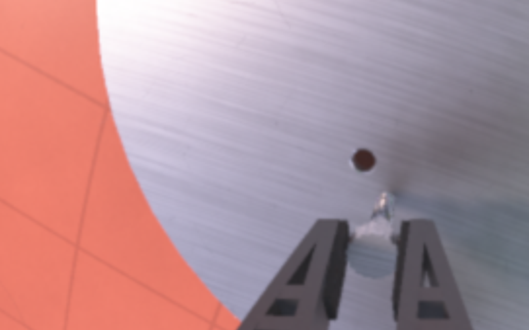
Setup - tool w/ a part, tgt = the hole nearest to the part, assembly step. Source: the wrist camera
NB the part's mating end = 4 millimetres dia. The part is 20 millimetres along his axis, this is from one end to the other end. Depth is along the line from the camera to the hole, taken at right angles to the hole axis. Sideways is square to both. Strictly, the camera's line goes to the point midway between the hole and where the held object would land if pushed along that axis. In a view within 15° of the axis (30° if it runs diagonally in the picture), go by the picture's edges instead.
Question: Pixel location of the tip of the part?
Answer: (386, 200)
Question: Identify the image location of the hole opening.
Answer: (363, 161)
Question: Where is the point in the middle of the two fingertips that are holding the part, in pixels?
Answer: (376, 230)
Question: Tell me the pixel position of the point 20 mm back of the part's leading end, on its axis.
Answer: (373, 255)
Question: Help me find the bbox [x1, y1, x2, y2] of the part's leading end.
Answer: [376, 191, 395, 209]
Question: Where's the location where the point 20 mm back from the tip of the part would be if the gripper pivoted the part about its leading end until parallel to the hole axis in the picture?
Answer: (360, 251)
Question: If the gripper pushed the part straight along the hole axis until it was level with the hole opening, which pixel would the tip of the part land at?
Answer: (388, 196)
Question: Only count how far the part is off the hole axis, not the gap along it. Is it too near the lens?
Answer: No
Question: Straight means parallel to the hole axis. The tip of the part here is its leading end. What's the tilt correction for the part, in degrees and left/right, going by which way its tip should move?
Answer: 6.4° right
